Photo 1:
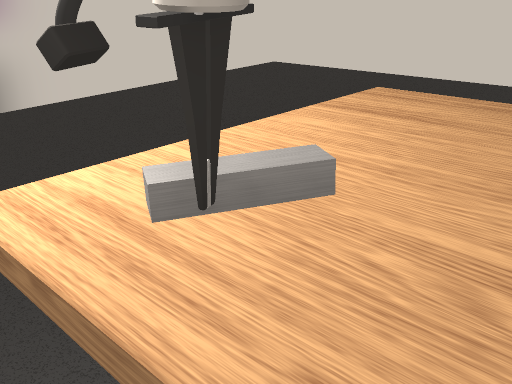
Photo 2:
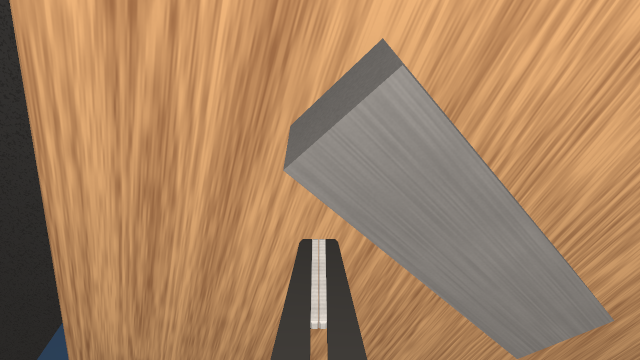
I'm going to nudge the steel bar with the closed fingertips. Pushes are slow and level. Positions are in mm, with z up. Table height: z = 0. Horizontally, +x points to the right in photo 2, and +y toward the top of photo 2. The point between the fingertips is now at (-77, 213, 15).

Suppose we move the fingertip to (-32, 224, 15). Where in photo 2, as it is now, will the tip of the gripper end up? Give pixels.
(442, 218)

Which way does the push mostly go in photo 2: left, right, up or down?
right

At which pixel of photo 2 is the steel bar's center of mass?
(462, 229)

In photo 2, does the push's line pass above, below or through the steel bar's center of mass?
Above it

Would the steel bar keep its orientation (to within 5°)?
No

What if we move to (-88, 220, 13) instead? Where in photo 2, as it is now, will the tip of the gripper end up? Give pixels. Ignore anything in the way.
(289, 223)

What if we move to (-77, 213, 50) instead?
(318, 323)
